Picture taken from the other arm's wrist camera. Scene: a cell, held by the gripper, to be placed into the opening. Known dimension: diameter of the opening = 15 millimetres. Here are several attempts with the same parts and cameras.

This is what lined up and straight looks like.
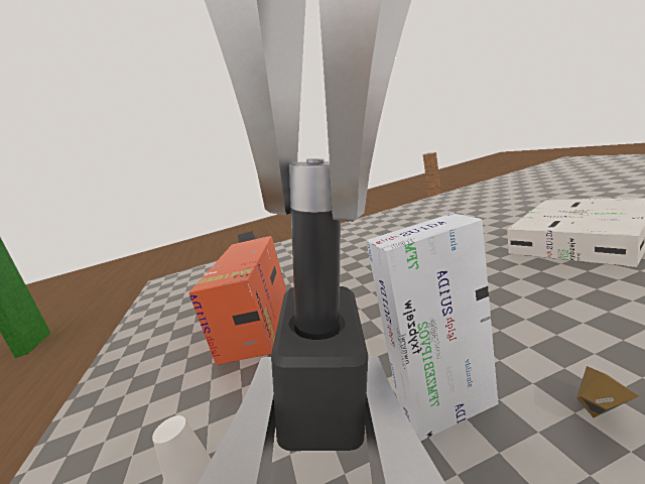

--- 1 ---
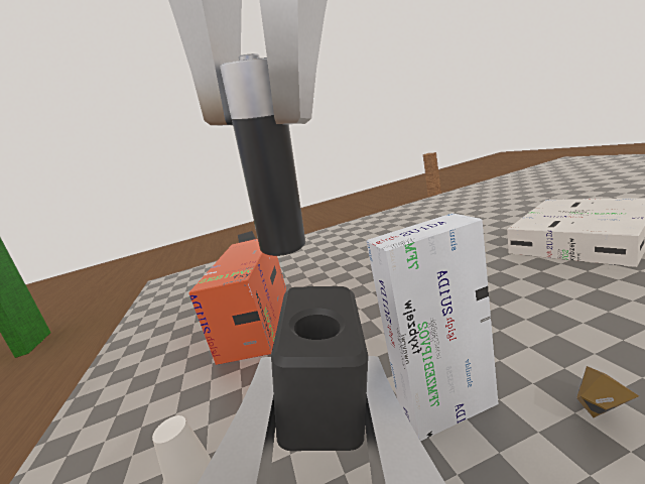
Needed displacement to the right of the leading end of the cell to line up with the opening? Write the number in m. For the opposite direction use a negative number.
0.0101

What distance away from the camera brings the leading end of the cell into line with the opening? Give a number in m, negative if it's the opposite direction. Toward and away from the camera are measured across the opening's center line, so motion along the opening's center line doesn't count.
-0.0045

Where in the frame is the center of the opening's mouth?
(317,322)

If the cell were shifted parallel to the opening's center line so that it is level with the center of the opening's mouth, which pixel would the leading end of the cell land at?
(286,316)

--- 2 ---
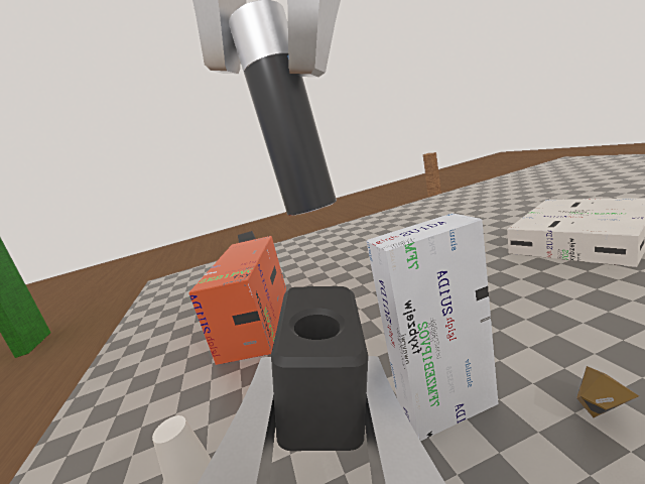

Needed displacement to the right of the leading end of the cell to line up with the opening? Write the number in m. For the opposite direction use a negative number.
0.0010

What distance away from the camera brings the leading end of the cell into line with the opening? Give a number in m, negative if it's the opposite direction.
0.0022

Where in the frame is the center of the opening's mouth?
(317,322)

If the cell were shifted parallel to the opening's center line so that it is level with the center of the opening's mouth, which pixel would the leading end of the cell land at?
(314,326)

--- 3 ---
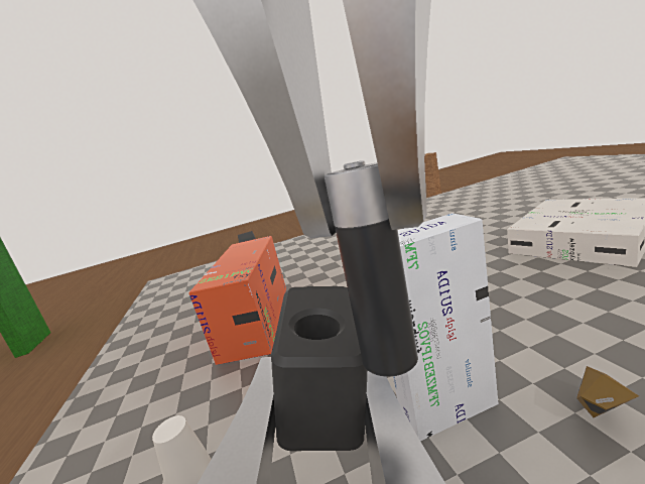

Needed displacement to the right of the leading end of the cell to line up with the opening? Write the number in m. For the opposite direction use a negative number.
-0.0212

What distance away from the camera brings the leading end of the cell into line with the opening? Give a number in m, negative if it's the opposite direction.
0.0178

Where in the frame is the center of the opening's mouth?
(317,322)

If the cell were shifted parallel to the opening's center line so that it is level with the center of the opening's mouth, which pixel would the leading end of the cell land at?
(389,364)

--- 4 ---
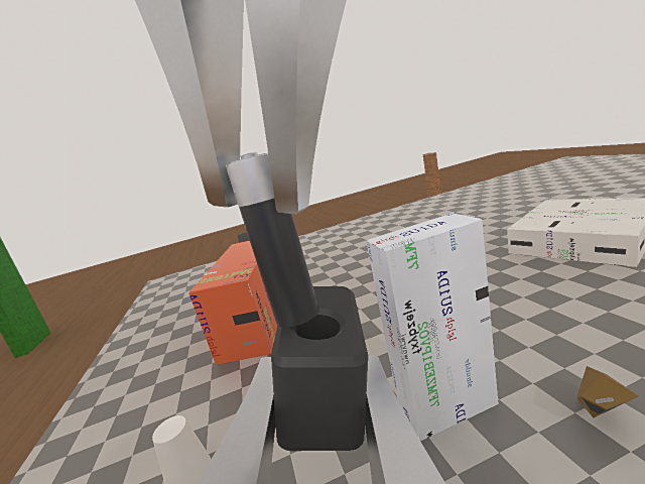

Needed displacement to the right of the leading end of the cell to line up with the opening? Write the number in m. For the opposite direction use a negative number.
0.0061

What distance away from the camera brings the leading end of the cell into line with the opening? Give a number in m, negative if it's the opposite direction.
0.0006

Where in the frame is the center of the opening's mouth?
(317,322)

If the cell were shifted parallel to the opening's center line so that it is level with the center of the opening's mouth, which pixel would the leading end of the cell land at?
(298,324)

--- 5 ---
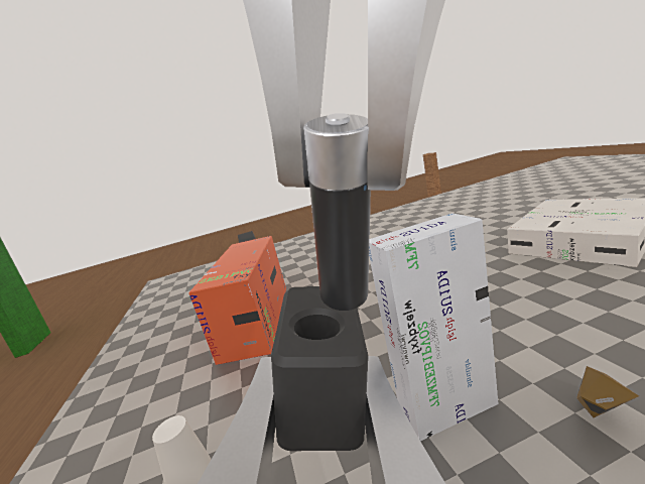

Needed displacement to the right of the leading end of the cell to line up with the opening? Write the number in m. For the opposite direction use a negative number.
-0.0083

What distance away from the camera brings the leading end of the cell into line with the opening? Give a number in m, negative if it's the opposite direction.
0.0033

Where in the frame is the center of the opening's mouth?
(317,322)

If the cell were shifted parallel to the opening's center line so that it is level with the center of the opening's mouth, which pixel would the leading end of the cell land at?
(343,328)

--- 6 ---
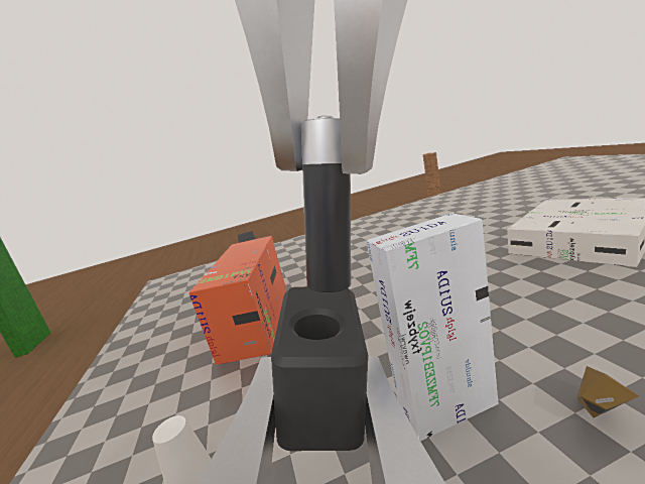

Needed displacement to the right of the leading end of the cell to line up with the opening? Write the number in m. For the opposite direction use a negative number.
-0.0039

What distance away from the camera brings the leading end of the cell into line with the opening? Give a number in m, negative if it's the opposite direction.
-0.0039

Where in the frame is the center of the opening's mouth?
(317,322)

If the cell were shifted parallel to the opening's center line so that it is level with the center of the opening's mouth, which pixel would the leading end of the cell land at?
(328,316)

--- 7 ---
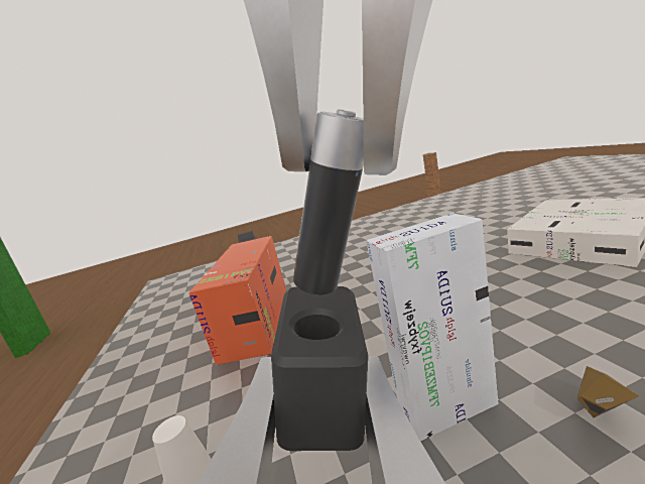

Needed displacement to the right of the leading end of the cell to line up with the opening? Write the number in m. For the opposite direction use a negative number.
0.0005

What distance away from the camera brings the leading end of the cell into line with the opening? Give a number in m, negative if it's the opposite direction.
-0.0026

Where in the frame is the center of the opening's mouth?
(317,322)

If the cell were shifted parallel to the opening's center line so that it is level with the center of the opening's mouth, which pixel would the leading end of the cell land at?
(315,318)
